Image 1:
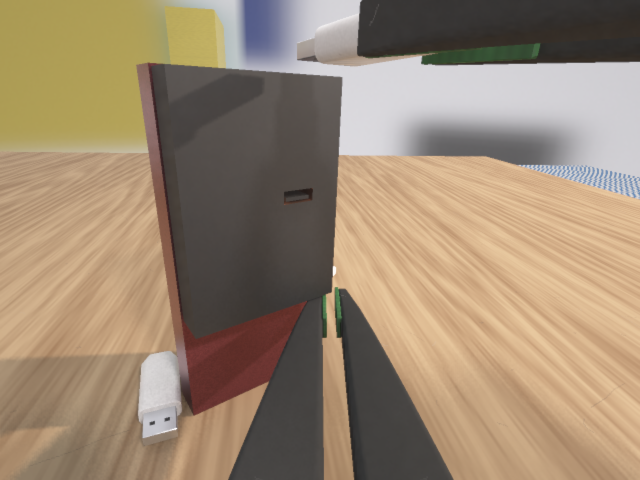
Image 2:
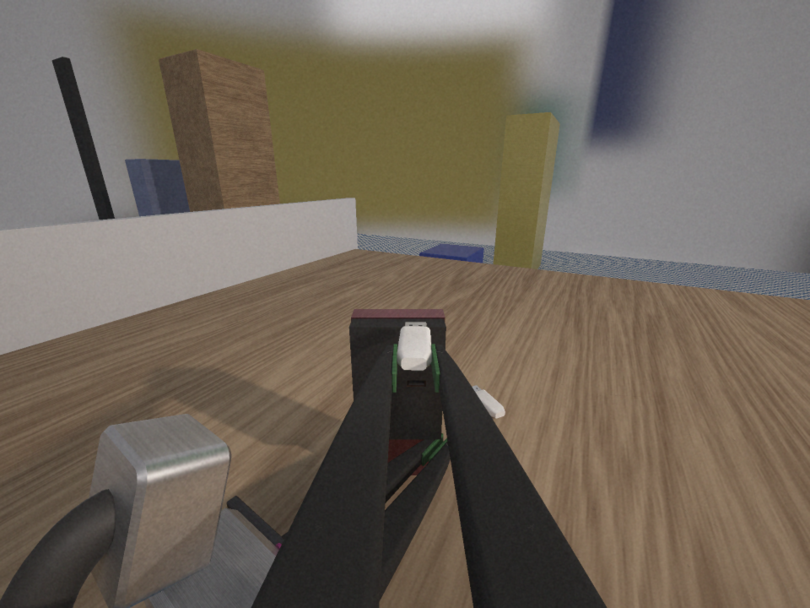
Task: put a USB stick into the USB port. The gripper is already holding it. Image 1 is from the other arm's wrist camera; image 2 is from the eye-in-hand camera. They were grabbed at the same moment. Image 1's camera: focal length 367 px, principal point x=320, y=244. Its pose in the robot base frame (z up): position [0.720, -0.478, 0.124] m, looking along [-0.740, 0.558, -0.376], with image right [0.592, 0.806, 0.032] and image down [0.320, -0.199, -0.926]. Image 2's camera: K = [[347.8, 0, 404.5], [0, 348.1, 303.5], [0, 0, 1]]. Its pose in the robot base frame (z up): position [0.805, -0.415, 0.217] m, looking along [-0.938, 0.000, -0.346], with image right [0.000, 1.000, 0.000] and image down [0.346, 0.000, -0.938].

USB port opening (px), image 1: x=298, y=196
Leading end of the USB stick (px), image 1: x=314, y=53
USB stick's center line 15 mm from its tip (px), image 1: x=345, y=45
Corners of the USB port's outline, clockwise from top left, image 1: x=283, y=191, x=312, y=187, x=312, y=200, x=284, y=205
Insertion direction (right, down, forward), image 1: [-0.59, -0.32, 0.74]
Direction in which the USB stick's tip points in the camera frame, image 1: [-0.55, -0.28, 0.78]
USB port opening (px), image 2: x=416, y=383
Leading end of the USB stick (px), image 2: x=415, y=325
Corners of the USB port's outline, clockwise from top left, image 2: x=406, y=380, x=426, y=380, x=425, y=386, x=406, y=386
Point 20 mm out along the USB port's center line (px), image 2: x=417, y=402
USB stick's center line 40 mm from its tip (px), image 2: x=414, y=356
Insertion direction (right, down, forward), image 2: [0.00, -0.35, 0.94]
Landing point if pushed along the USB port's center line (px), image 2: x=415, y=319
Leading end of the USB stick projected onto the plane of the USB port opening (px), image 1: x=296, y=55

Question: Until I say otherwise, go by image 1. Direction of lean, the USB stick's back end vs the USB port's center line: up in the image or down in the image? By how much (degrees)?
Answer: Up, 3°

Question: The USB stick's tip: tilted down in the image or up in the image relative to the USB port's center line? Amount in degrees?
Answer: Down, 3°

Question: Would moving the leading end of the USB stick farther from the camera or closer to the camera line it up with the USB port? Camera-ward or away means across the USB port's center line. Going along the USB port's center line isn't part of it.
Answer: Farther

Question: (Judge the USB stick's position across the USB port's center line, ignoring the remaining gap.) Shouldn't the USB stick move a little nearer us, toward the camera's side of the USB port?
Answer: No

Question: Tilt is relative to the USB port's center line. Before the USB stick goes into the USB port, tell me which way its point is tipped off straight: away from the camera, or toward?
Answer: Away

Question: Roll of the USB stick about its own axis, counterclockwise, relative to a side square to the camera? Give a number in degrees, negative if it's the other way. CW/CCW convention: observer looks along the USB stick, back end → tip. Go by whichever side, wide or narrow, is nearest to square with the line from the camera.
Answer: -15

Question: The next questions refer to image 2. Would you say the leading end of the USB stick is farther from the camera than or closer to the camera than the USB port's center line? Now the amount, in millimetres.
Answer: Closer, 44.9 mm
